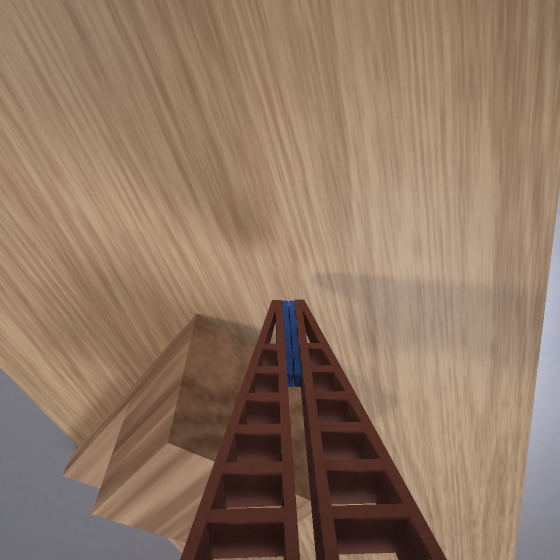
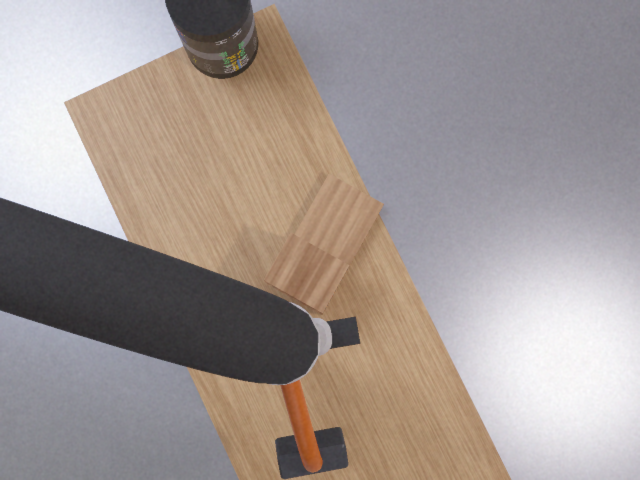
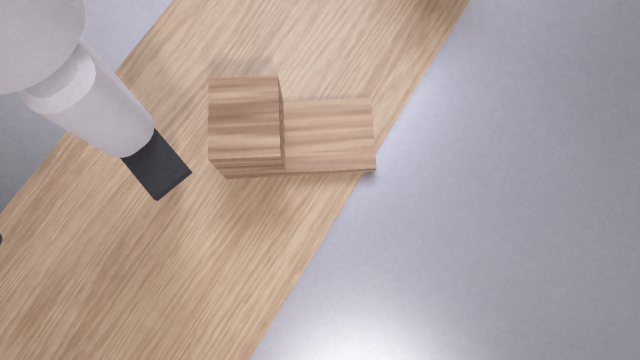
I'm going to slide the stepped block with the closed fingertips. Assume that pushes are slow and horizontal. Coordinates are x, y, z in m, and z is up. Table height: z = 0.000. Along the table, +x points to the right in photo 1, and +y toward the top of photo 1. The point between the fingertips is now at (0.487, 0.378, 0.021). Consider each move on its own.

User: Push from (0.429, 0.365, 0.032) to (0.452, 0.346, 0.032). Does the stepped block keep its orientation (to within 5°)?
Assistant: No.

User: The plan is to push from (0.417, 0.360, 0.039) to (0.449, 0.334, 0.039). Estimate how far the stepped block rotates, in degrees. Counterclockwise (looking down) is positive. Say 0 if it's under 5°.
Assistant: -13

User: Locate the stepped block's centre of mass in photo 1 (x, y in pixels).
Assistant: (200, 439)

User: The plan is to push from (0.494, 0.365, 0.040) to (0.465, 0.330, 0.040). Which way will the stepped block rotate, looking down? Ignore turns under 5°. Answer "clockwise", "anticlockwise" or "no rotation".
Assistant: no rotation

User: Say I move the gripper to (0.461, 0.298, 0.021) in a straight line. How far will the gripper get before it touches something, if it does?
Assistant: About 0.027 m

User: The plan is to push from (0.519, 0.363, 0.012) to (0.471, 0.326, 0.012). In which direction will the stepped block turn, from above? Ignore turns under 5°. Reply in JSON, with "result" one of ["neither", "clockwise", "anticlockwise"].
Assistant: {"result": "neither"}

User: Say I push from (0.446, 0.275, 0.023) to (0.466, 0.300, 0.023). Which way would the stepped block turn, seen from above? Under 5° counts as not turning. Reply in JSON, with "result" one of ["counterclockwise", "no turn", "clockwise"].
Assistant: {"result": "counterclockwise"}

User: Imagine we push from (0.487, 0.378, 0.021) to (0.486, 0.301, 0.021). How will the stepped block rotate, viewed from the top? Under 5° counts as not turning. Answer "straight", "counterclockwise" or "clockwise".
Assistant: clockwise

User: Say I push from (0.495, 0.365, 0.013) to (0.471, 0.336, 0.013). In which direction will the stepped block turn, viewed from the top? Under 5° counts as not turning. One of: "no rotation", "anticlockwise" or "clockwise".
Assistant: no rotation

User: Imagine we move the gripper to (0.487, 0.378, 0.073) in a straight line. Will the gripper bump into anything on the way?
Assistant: No.

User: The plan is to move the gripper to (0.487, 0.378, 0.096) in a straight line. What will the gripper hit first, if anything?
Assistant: Nothing
